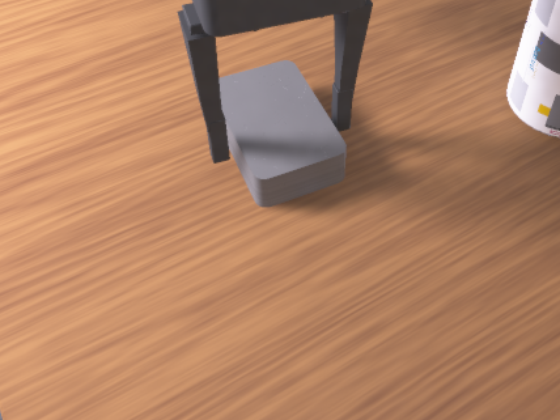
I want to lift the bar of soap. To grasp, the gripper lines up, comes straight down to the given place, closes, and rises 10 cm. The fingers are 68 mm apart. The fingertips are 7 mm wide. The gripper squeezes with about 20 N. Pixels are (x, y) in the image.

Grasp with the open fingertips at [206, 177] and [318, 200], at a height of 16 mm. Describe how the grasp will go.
It slips out as the fingers close.
